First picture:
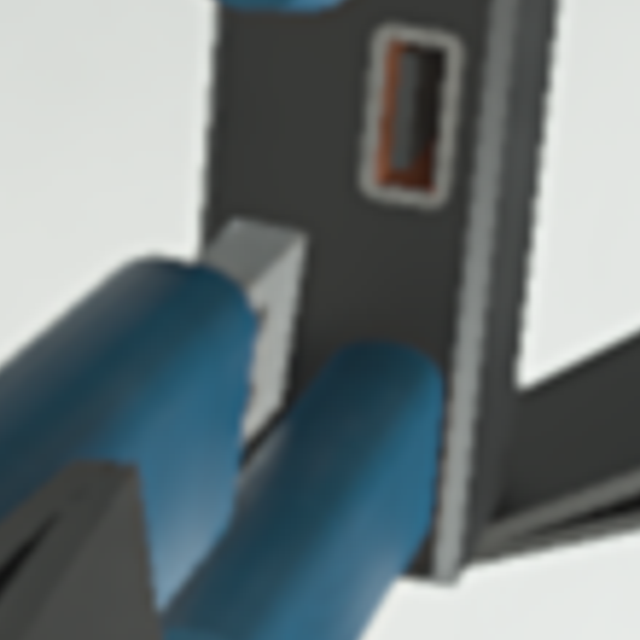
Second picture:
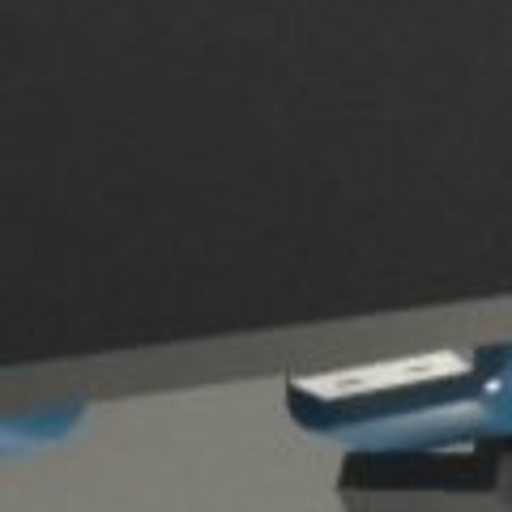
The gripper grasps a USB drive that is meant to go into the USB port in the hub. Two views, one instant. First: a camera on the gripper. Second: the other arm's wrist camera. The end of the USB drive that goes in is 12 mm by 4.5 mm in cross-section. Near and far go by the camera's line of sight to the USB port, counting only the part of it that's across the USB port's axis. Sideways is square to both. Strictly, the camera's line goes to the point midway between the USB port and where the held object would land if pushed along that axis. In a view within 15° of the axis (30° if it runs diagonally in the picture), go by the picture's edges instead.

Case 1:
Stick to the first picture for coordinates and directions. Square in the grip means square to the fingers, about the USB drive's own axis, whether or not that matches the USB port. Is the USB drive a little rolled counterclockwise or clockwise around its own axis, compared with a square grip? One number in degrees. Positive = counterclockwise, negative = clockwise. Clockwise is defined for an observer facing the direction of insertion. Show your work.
Across its tip, its midline runs from (223, 304) to (292, 319)
Square in the fingers, that would run from (223, 311) to (293, 311)
So it's rolled about 13° clockwise
Answer: -13
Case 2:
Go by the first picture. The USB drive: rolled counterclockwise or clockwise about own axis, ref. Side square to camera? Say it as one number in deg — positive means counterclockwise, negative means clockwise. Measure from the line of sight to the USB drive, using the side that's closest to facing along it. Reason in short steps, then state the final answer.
Across its tip, its midline runs from (223, 304) to (292, 319)
Square to the camera, that would run from (231, 288) to (284, 335)
So it's rolled about 33° counterclockwise
Answer: 33
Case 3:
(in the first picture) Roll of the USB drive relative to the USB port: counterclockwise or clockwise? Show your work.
Across its tip, its midline runs from (223, 304) to (292, 319)
Matched to the USB port, that would run from (223, 306) to (293, 317)
So it's rolled about 3° clockwise
Answer: Clockwise
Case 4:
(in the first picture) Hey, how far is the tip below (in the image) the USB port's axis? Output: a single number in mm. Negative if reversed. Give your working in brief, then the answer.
Tip at (258, 311), USB port at (411, 116)
Gap along the axis ≈ 28.0 mm
Pushed straight in, it lands at (410, 139)
Its miss has a component of 22.3 px toward the bottom of the picture
Scale that way ≈ 12.19 px/mm
Offset = 22.3 / 12.19 = 1.8 mm
Answer: 1.8
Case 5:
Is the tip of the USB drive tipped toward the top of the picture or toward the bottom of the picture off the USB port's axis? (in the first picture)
Down
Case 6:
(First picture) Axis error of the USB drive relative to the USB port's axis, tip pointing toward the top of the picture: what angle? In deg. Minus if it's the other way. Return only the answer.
-2
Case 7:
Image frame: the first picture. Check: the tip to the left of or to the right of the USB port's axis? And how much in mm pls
Left, 0.2 mm
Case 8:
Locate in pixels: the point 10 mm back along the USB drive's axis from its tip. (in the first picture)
(184, 386)
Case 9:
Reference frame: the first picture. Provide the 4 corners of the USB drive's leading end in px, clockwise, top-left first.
(236, 217), (306, 232), (279, 404), (210, 390)
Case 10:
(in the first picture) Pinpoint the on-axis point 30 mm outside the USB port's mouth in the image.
(246, 300)
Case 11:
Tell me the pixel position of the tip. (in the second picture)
(370, 335)
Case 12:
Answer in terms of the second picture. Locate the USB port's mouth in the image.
(226, 273)
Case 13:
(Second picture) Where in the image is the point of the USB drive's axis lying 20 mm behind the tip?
(420, 367)
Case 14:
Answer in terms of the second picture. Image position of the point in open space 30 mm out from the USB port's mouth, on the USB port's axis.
(353, 342)
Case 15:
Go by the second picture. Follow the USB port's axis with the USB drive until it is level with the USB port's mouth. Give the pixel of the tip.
(256, 269)
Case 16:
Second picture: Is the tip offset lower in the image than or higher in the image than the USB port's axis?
Higher
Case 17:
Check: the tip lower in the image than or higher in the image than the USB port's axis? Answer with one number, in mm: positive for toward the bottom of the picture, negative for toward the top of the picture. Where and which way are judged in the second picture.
-0.9
